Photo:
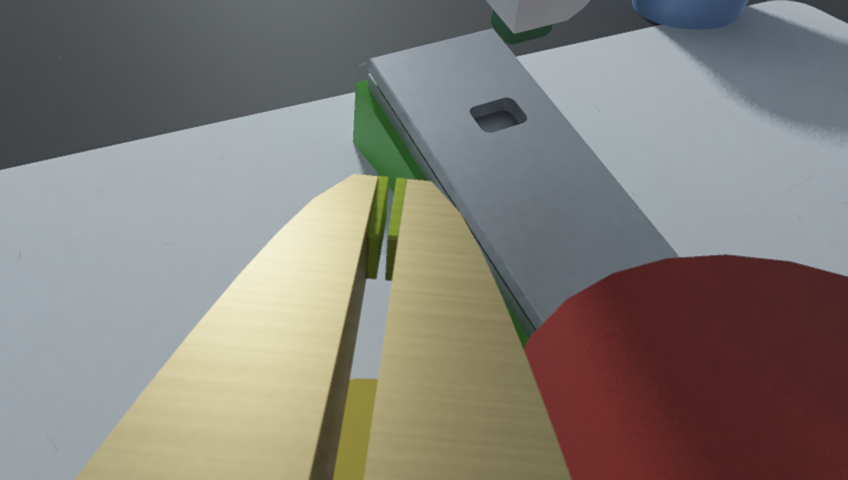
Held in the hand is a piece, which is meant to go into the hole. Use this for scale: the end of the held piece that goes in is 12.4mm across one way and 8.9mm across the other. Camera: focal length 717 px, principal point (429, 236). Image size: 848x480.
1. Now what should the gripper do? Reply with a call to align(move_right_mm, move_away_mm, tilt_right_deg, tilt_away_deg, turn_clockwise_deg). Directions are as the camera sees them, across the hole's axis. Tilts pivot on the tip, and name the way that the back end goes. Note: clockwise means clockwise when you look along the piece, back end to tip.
align(0.0, 0.0, 0, 0, 0)
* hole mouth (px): (498, 114)
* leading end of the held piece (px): (520, 29)
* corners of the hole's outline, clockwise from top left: (466, 108), (511, 95), (530, 120), (485, 134)
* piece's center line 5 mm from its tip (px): (524, 10)
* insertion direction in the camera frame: [-0.11, 0.59, 0.80]
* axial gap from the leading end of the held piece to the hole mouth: 26.2 mm
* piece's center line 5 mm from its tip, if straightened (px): (524, 10)
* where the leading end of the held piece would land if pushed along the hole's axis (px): (498, 114)
